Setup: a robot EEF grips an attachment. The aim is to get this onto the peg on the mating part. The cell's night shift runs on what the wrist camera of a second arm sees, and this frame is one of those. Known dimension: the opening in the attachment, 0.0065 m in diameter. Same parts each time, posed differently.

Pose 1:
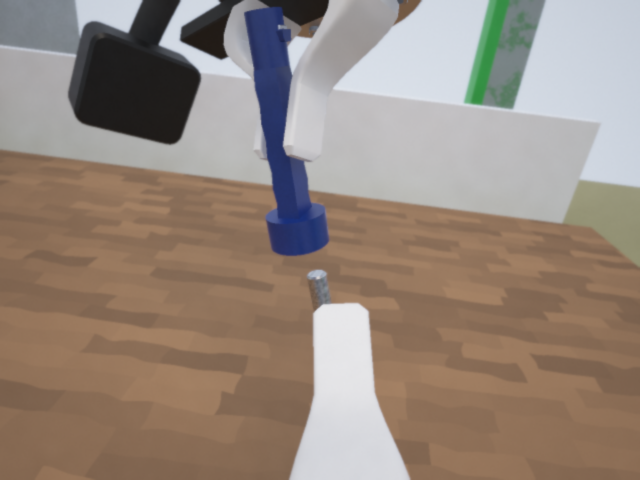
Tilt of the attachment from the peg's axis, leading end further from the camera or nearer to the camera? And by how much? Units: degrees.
Further, 3°
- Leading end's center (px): (300, 243)

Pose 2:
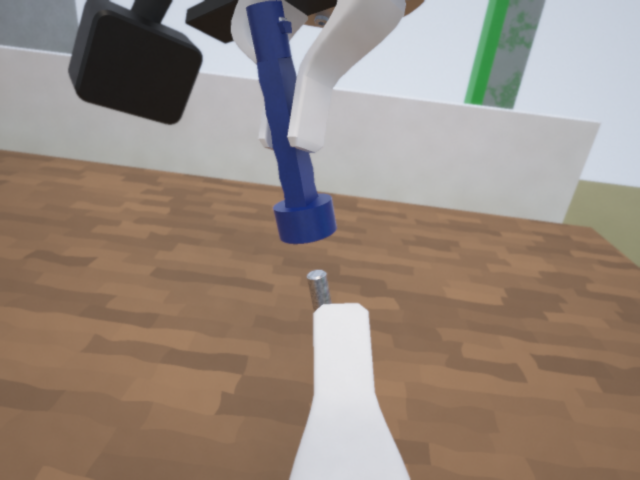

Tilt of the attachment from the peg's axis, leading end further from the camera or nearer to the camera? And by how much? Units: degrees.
0°
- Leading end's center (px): (308, 233)

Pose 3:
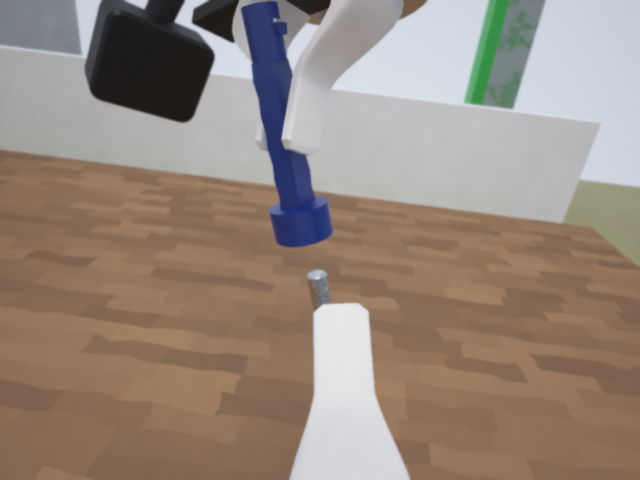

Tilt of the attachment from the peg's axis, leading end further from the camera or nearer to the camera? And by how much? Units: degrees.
0°
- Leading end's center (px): (304, 236)

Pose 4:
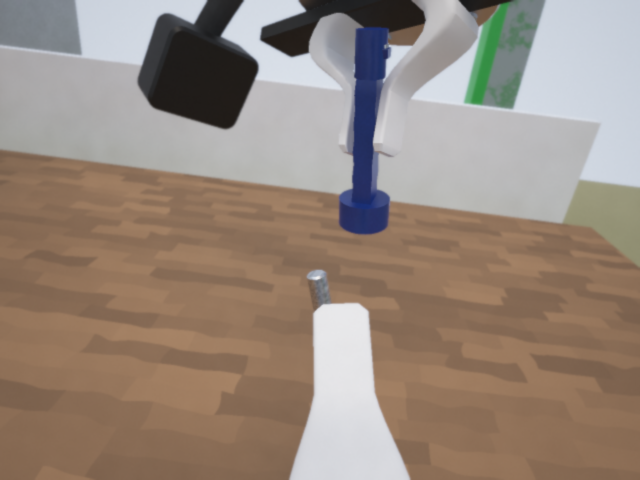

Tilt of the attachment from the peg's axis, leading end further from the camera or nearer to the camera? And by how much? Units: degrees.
Further, 10°
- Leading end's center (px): (363, 223)

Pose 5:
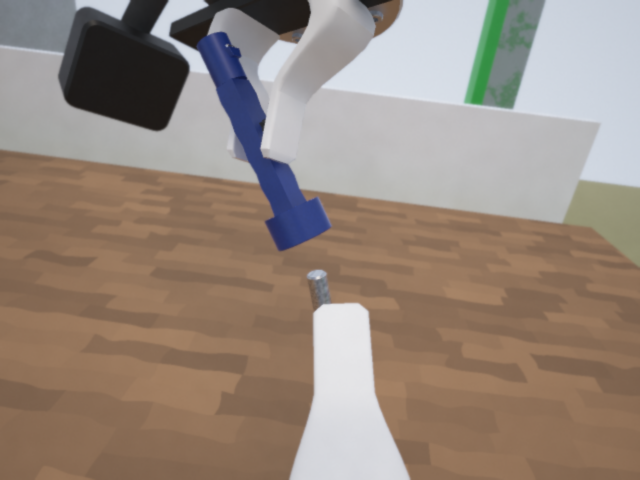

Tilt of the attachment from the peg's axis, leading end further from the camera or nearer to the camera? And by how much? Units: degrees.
Nearer, 15°
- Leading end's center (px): (305, 238)

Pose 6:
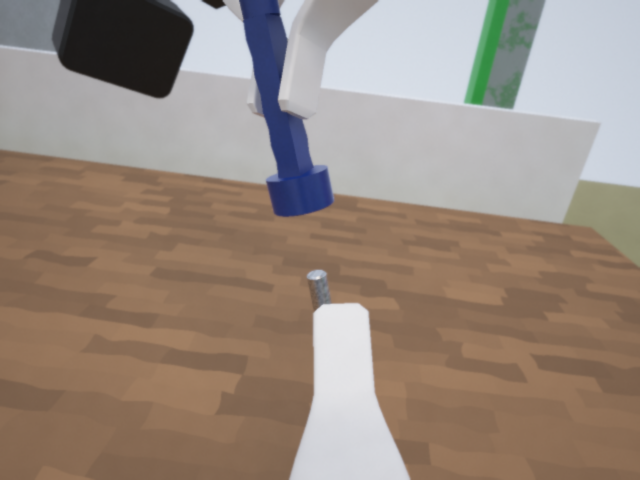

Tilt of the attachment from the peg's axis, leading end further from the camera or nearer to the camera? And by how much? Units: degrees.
Nearer, 2°
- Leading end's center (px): (304, 206)

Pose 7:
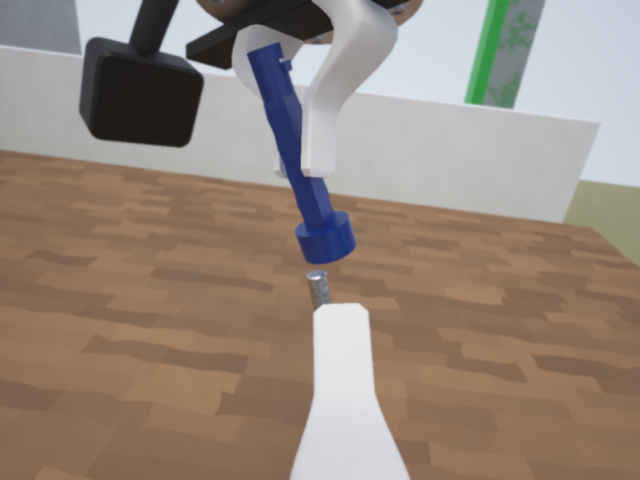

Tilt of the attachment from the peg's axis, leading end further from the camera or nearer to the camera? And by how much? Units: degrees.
Further, 3°
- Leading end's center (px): (330, 250)

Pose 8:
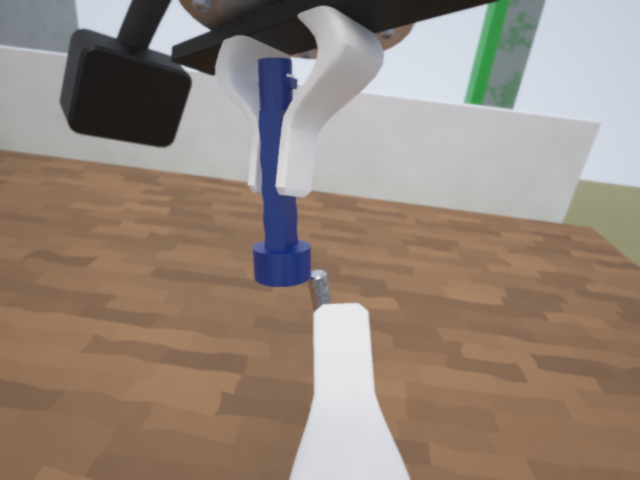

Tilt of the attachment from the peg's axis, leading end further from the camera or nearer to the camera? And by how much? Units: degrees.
Nearer, 4°
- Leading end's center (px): (282, 277)
